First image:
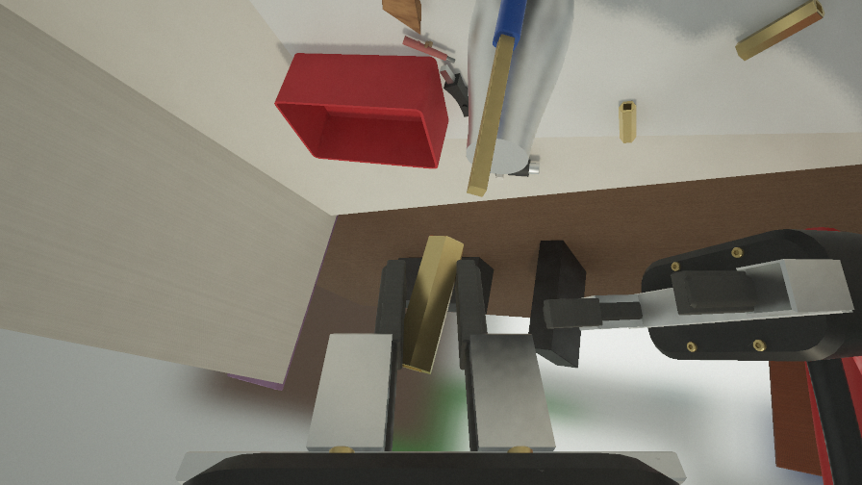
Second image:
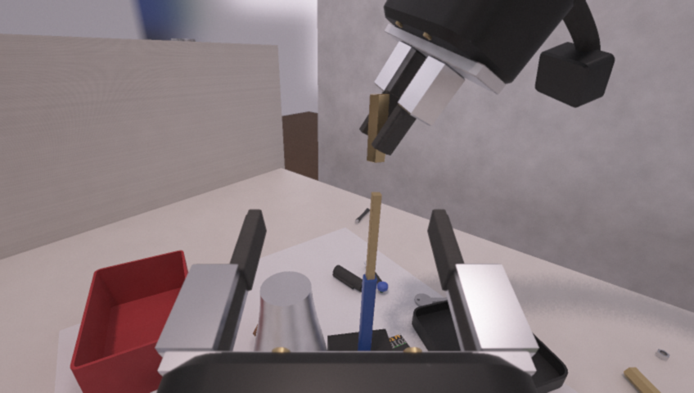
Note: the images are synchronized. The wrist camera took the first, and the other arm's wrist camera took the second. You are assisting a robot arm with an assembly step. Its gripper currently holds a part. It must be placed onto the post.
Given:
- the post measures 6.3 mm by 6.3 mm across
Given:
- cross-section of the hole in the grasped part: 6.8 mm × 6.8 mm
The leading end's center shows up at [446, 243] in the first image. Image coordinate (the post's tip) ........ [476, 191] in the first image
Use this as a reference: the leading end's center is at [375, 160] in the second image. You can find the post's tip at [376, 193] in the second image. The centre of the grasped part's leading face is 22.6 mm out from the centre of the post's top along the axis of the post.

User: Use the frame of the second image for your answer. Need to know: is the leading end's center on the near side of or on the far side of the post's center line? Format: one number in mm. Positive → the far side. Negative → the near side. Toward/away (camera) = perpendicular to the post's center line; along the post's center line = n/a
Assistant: +6.4
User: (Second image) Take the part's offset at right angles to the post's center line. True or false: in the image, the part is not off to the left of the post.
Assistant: False
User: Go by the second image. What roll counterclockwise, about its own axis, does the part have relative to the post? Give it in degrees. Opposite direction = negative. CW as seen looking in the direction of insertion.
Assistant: +11
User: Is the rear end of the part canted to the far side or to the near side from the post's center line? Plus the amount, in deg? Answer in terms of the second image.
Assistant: 3 degrees to the far side
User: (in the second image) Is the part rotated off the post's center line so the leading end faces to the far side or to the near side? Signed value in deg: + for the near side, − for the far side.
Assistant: +3
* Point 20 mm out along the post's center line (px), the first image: [466, 240]
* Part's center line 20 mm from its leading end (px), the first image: [431, 297]
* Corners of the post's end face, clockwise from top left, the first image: [470, 185], [487, 189], [482, 197], [466, 192]
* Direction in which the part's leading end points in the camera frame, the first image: [0.27, -0.90, 0.35]
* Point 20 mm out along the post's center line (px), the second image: [378, 167]
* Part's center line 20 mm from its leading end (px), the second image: [377, 131]
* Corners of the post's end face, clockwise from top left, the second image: [371, 192], [379, 191], [382, 195], [373, 195]
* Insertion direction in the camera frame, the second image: [-0.03, 0.90, 0.43]
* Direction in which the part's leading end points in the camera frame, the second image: [-0.02, 0.93, 0.37]
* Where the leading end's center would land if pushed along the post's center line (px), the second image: [373, 189]
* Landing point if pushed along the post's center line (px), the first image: [458, 187]
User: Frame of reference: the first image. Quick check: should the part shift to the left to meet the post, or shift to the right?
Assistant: It should shift to the right.
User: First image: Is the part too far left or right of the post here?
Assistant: left
